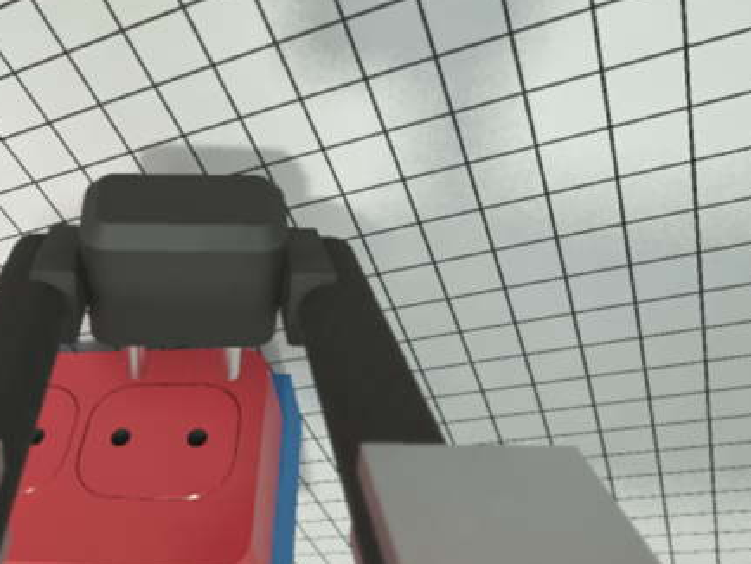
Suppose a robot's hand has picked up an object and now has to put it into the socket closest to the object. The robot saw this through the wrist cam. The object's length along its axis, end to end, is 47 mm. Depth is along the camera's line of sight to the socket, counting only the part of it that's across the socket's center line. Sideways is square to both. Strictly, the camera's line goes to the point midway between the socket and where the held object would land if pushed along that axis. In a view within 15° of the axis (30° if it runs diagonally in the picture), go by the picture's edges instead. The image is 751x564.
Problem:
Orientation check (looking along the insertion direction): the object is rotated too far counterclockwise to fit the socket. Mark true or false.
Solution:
True
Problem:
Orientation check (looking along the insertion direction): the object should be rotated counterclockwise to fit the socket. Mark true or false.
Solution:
False
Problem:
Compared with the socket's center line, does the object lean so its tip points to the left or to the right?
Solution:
Left
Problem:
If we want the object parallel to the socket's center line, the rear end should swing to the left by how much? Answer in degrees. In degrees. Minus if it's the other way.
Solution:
13
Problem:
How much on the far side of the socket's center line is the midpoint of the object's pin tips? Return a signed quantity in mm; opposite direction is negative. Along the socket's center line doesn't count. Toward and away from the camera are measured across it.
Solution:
-6.6
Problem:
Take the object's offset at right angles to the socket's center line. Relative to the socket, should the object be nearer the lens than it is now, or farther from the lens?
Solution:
Farther
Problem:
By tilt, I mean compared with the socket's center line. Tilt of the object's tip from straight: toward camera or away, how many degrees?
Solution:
Away, 5°
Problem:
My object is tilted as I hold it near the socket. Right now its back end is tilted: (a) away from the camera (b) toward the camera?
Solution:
b
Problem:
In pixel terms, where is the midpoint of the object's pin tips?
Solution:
(182, 373)
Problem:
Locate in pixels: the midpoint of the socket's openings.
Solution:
(158, 437)
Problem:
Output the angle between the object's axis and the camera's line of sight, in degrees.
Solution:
37°
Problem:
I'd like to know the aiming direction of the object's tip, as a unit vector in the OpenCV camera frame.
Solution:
[-0.02, 0.72, 0.69]
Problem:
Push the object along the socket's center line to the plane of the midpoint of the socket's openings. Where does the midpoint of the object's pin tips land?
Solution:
(209, 439)
